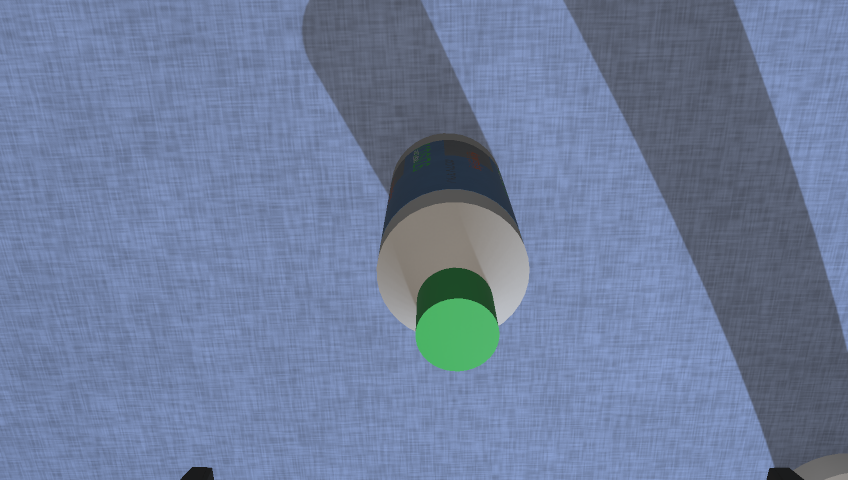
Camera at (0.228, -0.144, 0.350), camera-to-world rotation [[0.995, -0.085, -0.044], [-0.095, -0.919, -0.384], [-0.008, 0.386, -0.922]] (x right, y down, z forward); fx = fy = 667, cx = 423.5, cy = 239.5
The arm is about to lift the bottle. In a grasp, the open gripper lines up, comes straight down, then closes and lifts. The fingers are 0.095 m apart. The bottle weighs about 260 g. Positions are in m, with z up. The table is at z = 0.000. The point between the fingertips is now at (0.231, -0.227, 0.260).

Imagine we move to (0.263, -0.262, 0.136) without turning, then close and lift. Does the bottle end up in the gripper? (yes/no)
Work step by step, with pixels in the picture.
Open fingertips: (425, 302) and (688, 302)
Their height above the table: 0.136 m
Way in: a finger hits the bottle at (423, 338).
Answer: no
